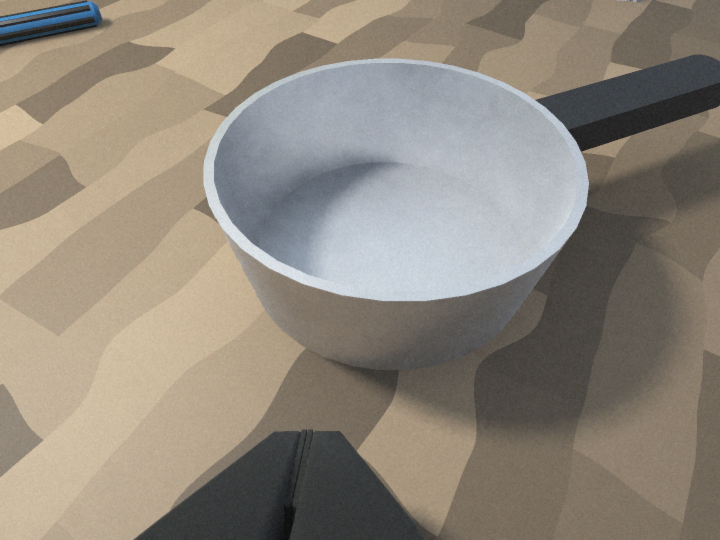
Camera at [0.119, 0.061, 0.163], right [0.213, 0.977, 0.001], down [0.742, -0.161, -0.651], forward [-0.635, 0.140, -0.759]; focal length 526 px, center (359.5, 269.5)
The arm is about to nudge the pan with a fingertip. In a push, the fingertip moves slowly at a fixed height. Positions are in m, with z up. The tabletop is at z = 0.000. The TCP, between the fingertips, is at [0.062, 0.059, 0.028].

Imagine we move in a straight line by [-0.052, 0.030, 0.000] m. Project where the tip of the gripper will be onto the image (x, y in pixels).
[374, 278]

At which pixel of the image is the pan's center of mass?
[405, 212]

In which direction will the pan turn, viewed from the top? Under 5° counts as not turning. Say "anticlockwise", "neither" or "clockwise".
neither

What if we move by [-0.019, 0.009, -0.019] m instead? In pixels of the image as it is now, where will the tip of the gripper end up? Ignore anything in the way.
[331, 406]
